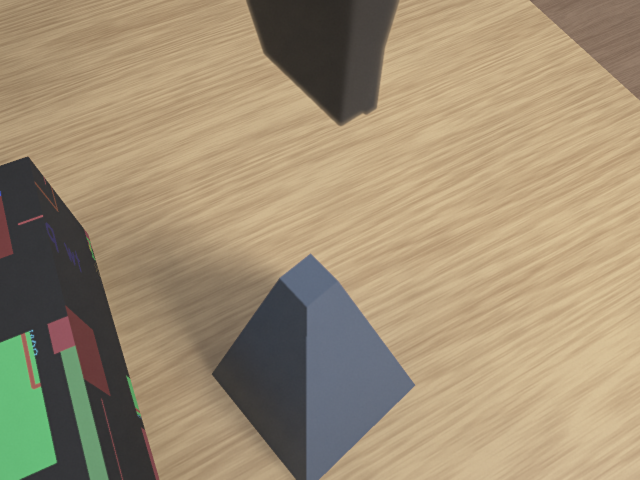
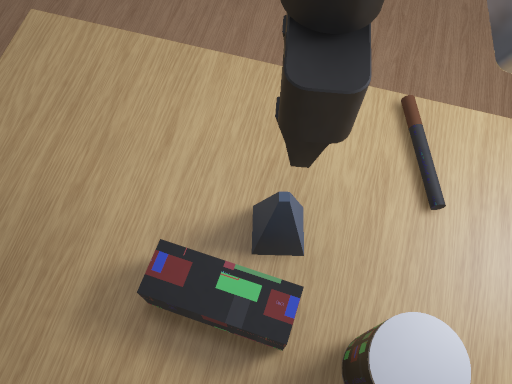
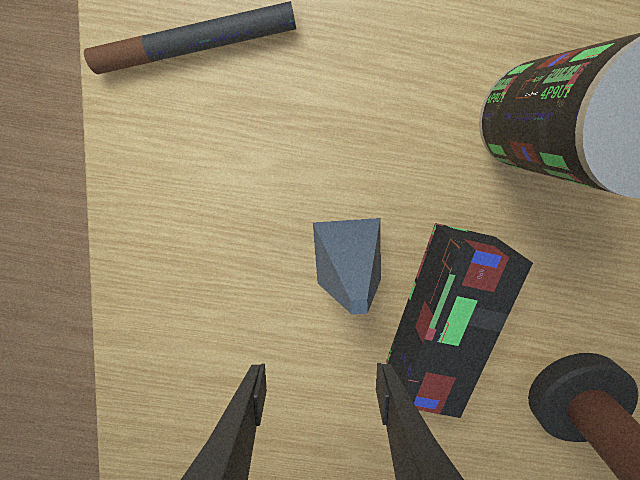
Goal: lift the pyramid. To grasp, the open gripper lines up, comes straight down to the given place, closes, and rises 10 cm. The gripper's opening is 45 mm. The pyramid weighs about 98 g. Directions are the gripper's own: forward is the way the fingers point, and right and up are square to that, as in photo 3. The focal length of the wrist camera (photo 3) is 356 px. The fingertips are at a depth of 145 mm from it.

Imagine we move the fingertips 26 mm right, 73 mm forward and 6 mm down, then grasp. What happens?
It's held firmly, and lifts cleanly.
